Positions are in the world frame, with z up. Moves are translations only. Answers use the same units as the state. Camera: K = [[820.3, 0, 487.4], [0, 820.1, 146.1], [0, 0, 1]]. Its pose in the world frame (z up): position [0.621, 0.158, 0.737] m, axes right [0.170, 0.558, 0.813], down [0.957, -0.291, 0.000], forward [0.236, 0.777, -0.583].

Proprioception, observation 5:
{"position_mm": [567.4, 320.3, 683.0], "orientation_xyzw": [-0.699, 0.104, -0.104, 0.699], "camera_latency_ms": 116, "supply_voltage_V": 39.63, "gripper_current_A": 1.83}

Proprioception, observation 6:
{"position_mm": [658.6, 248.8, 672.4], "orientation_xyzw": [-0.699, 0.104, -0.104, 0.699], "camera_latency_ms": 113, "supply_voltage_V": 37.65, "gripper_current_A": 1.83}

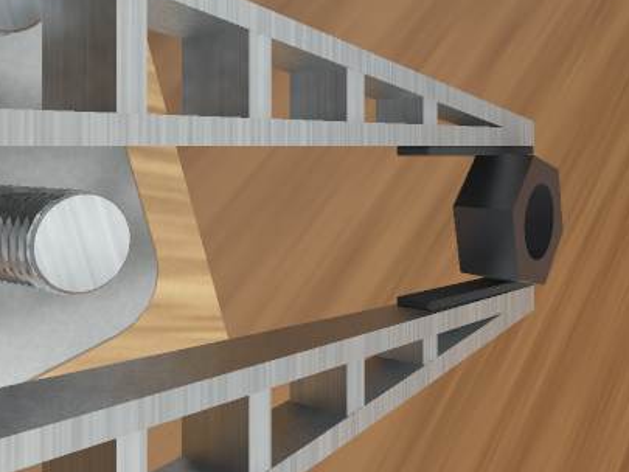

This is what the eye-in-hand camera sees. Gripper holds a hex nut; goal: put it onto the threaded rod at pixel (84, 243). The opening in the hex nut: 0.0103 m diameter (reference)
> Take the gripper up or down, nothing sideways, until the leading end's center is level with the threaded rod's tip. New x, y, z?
[658.6, 248.8, 663.2]
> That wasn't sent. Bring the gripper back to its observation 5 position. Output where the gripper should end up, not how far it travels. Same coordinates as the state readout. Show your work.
Now at [658.6, 248.8, 672.4]
Move by [-91.2, 71.5, 10.6]
x: 658.6 - 91.2 = 567.4
y: 248.8 + 71.5 = 320.3
z: 672.4 + 10.6 = 683.0
Answer: [567.4, 320.3, 683.0]
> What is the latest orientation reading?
[-0.699, 0.104, -0.104, 0.699]
